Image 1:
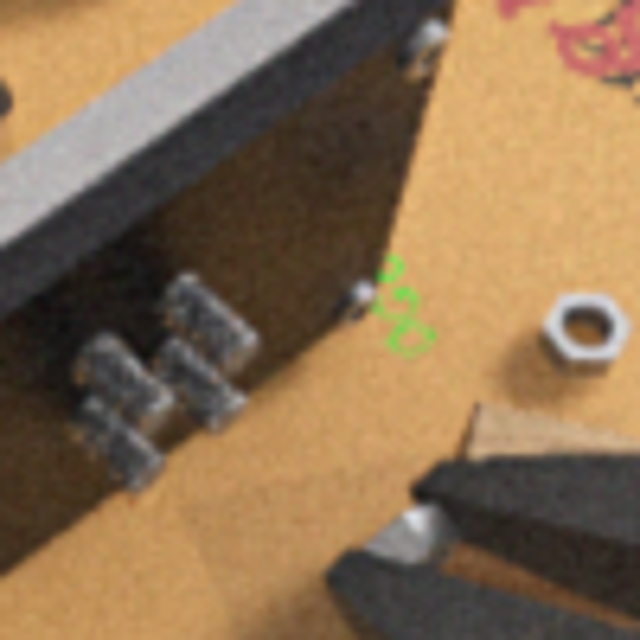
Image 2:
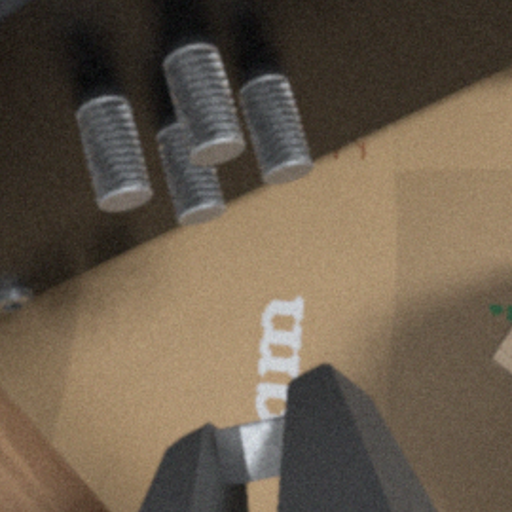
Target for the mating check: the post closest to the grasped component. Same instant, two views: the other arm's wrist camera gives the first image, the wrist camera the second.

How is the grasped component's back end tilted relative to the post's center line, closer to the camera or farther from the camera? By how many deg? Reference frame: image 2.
7° farther

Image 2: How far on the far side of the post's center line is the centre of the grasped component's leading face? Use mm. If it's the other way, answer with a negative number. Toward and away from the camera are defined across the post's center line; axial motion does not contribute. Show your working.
Image 2: leading end at (271, 418), post at (217, 153)
Image 1: leading end at (392, 533), post at (240, 358)
Let g be the gap along the axis, d the offset away from image 2's camera, and s the offset to the right in image 2
s ≈ -1.6 mm
In image 2 it looks 25.0 mm out along the axis: 0.93 g + 0.36 d = 25.0
In image 1 it looks 2.0 mm across the axis (down is positive): 0.84 d - 0.55 s = 2.0
Solving: g = 26.4 mm, d = 1.3 mm
So: 1.3

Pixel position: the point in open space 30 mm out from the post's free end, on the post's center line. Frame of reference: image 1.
(431, 545)

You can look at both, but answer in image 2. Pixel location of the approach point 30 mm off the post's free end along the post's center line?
(299, 451)

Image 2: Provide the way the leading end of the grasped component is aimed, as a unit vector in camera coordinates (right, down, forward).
[-0.20, -0.97, 0.17]

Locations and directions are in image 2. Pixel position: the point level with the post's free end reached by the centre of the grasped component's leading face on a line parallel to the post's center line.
(202, 162)

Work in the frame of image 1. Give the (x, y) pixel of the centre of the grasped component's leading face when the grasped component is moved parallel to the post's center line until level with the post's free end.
(226, 370)
